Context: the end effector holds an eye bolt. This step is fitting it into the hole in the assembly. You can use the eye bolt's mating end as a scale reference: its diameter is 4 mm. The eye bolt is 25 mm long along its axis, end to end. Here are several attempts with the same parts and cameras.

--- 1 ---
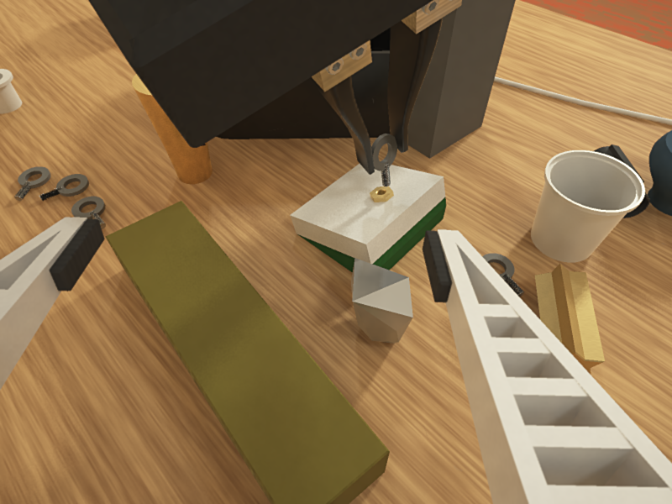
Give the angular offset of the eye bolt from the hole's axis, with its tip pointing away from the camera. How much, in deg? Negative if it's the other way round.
3.9
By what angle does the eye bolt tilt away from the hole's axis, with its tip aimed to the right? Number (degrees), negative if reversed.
-4.1
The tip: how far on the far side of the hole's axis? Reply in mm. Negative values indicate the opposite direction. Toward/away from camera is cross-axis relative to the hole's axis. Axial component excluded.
-1
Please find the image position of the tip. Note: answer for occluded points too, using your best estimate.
(386, 184)

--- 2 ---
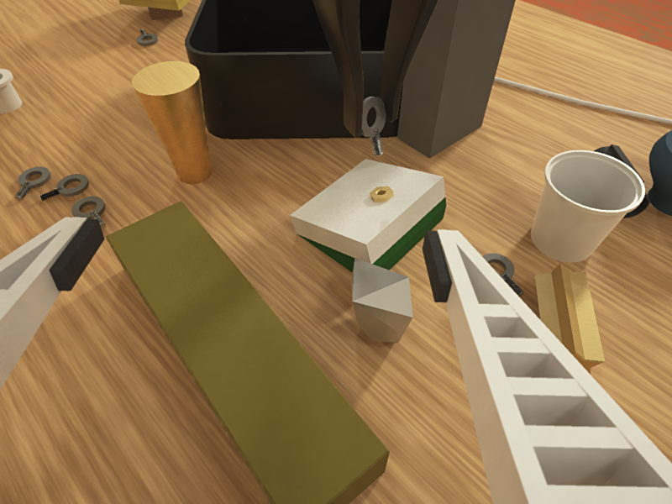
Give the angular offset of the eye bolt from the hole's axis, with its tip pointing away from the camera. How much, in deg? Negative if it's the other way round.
-0.1
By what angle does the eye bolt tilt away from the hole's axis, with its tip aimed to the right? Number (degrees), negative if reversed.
-0.2
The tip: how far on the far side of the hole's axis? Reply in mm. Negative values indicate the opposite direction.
-4
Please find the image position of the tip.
(378, 153)

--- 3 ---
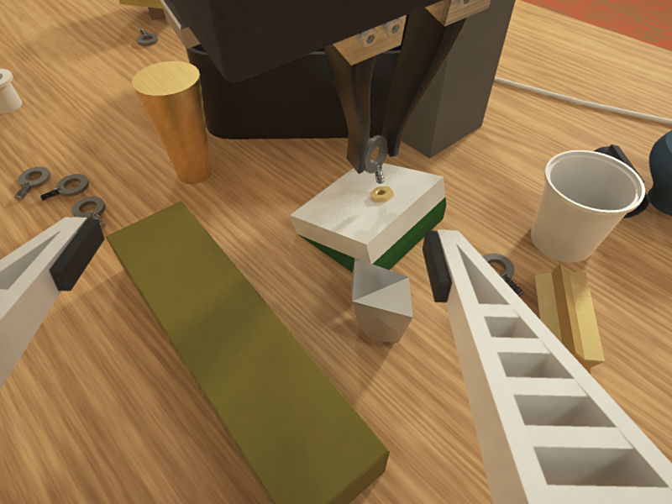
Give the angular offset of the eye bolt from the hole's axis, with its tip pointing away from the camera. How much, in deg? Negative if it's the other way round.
17.4
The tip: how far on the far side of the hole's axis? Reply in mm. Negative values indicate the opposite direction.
-2
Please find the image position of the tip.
(380, 180)

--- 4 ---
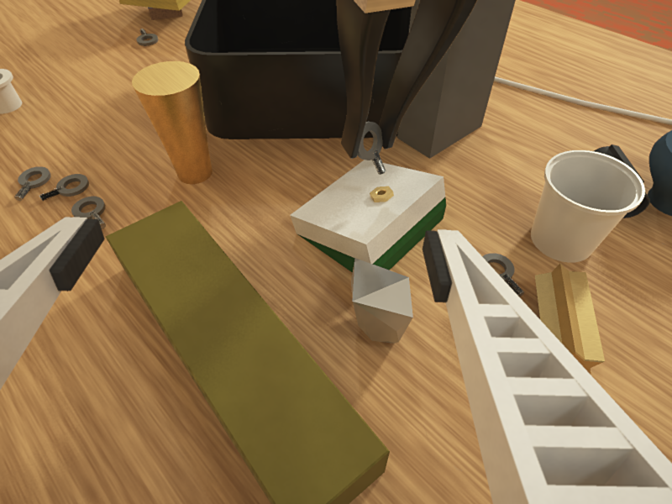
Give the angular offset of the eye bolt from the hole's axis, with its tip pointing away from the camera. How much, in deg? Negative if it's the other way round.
3.1
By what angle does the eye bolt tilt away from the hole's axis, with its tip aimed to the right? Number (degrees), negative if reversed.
10.9
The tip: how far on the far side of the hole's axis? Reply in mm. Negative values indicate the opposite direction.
-1
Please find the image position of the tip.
(381, 172)

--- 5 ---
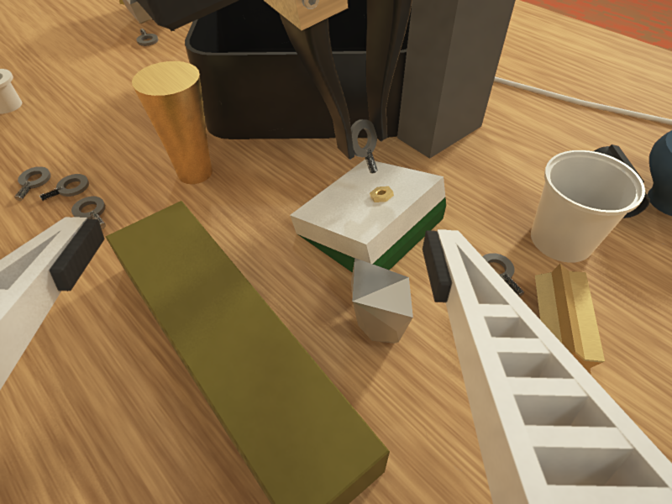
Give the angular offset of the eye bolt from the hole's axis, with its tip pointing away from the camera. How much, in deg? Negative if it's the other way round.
-2.9
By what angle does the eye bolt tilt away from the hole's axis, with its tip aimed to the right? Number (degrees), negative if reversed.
6.7
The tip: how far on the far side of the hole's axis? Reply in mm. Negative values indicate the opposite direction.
3
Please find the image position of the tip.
(373, 171)
